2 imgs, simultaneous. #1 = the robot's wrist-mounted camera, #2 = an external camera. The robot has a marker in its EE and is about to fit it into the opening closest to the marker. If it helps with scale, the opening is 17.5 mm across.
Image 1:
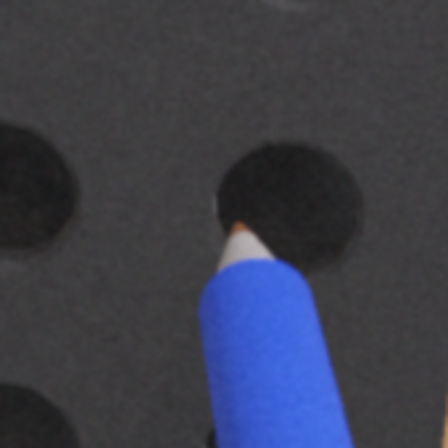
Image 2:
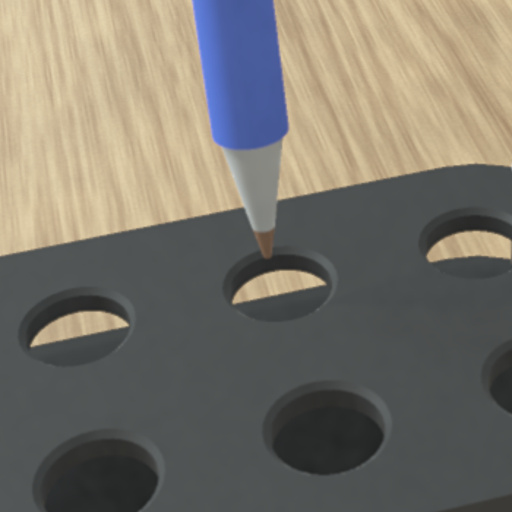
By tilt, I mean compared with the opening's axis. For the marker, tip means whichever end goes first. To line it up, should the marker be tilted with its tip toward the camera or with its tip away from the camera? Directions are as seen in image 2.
Tilt it 7° with its tip away from the camera.
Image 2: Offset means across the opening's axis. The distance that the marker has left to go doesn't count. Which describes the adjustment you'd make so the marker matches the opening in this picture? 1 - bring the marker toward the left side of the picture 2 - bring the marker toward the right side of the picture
2
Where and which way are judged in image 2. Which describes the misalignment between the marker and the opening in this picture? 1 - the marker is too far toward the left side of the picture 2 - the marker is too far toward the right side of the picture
1
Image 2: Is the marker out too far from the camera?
No
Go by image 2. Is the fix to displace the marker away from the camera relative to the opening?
Yes
